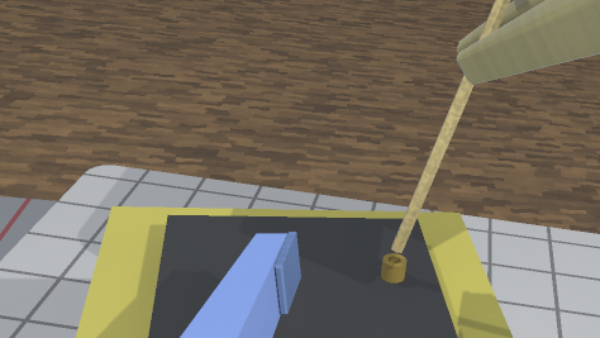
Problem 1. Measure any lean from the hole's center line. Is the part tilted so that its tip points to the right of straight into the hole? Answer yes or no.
no
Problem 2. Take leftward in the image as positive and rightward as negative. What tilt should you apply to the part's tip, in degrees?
-14.0°
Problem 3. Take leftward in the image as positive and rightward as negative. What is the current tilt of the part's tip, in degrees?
14.0°
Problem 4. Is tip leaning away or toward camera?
toward
